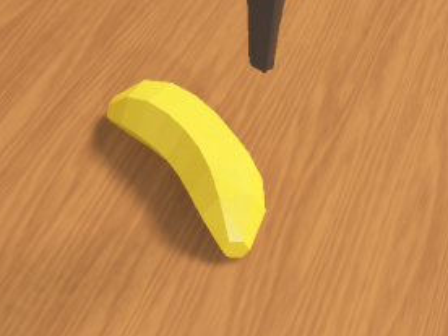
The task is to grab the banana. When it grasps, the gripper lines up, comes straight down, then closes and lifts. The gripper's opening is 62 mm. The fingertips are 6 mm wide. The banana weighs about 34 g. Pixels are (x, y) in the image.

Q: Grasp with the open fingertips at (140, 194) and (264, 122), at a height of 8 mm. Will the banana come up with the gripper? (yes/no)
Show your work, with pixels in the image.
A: Way in: clear.
The fingers overlap it by 17 mm from their tips.
Width at the pads: 29 mm
Once gripped, the pads press on it about 5° from head-on.
Weight: about 34 g
Center of mass: (192, 150), 5 mm horizontally from the middle of where it's gripped
The pads can hold that.
Answer: yes
